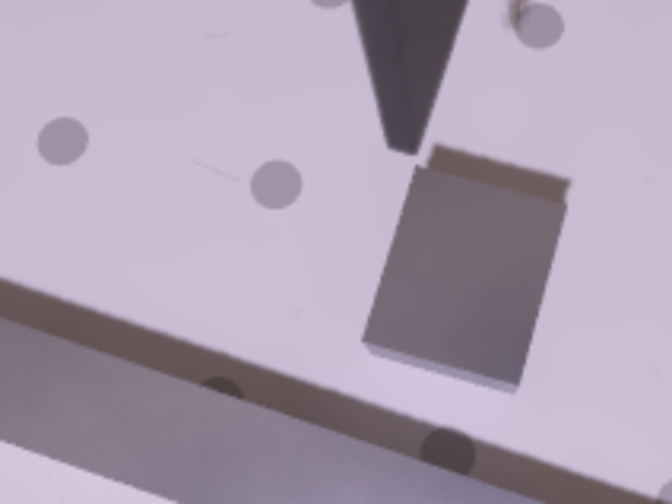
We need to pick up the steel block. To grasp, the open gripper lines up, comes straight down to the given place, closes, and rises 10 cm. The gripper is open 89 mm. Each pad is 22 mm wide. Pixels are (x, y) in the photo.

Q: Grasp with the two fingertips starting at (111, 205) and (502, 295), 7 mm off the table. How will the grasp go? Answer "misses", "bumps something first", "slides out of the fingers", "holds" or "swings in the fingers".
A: bumps something first
